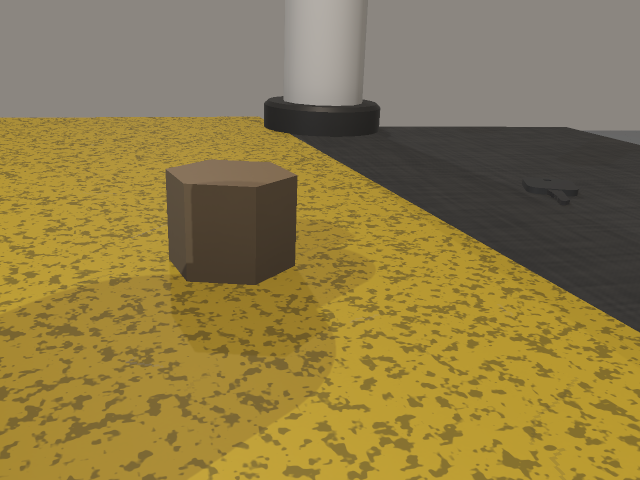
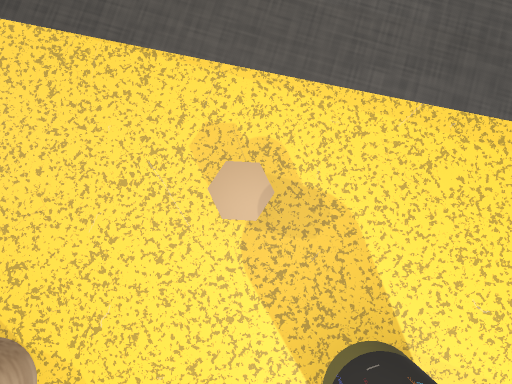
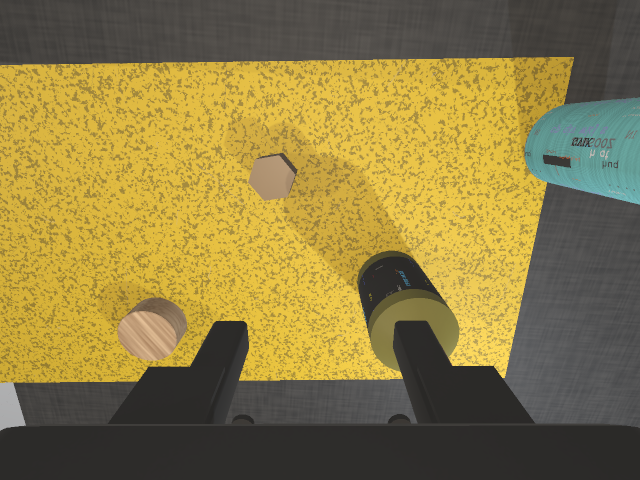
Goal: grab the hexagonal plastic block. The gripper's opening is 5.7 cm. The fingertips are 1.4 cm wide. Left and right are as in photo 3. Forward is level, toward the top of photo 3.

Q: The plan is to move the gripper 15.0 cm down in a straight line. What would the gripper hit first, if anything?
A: Nothing
